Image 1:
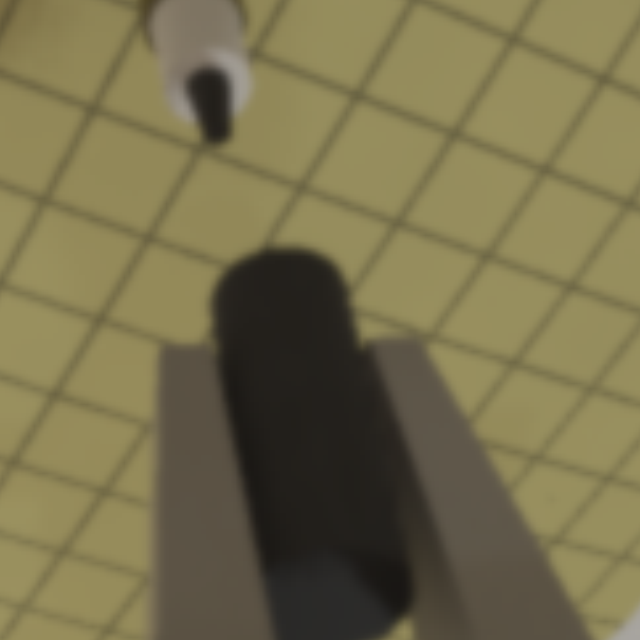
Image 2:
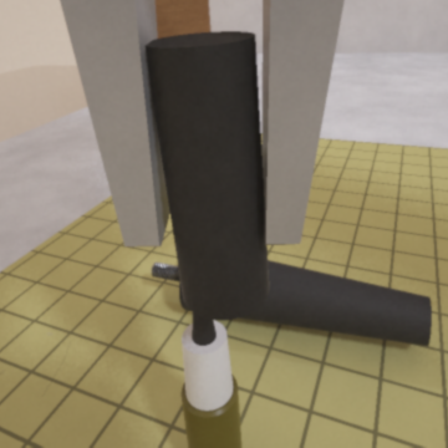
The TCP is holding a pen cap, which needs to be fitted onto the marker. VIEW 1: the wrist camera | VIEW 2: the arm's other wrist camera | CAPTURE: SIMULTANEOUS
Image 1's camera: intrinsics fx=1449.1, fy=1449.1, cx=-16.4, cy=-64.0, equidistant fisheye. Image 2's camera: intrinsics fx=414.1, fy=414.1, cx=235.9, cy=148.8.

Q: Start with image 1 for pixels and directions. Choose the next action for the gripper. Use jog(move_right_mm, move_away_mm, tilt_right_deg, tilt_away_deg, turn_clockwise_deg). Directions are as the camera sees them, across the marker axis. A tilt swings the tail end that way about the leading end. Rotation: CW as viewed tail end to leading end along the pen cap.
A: jog(-2.7, -14.0, 2, -1, 0)
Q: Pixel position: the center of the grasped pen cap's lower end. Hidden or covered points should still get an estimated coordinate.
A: (279, 299)
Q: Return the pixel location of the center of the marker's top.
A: (217, 133)
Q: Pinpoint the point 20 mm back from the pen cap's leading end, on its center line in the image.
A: (300, 431)
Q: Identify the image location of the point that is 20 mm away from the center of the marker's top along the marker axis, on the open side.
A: (238, 241)
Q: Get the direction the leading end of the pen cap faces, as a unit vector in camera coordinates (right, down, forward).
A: [0.06, -0.41, 0.91]
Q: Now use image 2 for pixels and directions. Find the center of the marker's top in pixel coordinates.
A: (200, 297)
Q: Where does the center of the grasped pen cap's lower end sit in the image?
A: (226, 288)
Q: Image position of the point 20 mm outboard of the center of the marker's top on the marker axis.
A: (191, 213)
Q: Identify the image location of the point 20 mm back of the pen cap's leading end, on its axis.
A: (215, 183)
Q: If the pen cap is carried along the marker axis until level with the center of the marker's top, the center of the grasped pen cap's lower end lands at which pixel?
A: (230, 345)
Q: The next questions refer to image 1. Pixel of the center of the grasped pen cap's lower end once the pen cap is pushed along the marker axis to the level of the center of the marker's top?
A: (264, 232)
